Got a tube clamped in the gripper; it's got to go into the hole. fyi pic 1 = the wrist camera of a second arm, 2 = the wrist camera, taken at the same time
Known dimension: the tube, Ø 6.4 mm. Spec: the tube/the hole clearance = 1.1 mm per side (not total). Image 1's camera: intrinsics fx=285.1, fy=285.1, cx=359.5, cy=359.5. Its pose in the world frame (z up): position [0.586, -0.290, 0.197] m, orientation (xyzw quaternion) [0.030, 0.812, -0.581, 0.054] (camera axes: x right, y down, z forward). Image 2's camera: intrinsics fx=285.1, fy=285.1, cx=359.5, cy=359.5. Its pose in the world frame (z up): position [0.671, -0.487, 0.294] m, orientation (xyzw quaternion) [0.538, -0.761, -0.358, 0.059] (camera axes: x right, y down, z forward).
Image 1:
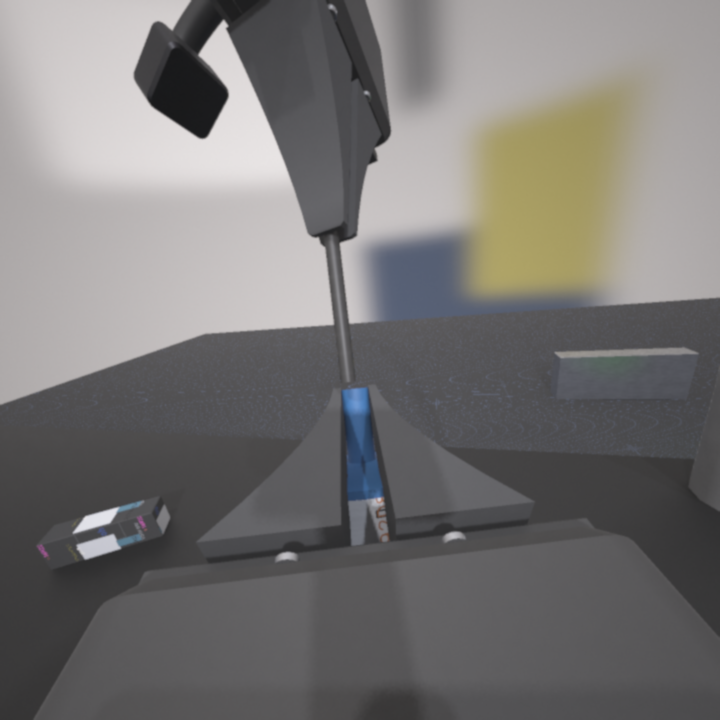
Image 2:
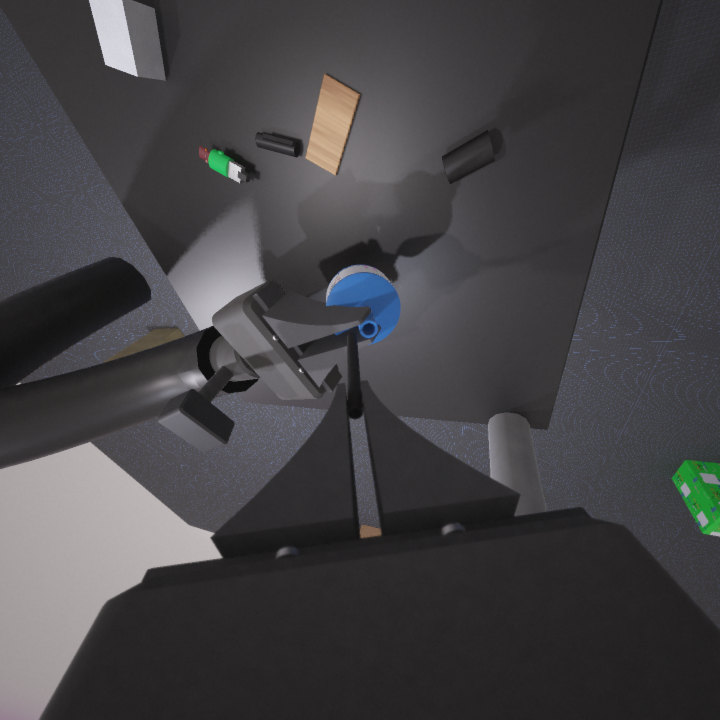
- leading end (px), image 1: (348, 381)
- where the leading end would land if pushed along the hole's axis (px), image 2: (351, 335)
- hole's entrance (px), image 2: (368, 329)
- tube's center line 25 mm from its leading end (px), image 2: (352, 355)
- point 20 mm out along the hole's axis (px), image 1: (350, 344)
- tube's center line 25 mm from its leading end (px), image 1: (341, 321)
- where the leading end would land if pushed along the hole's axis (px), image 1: (349, 389)
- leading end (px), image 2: (352, 337)
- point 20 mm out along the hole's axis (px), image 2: (372, 342)
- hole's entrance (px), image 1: (354, 388)
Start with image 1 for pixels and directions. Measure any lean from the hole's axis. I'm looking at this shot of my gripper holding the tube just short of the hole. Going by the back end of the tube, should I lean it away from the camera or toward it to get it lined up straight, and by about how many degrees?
Away from the camera, 3°
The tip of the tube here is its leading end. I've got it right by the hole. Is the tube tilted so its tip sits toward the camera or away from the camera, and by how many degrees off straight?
Tip away from the camera, 3°
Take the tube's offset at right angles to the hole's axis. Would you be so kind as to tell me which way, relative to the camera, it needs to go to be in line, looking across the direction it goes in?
Away from the camera
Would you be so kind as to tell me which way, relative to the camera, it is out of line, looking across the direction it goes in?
Toward the camera
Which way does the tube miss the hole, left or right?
left
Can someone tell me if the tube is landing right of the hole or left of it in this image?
It's landing left of it.
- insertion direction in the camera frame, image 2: [-0.09, -0.48, 0.87]
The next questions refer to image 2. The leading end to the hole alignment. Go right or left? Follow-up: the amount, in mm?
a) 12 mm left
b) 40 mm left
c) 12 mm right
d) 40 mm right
c
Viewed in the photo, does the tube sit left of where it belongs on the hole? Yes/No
Yes
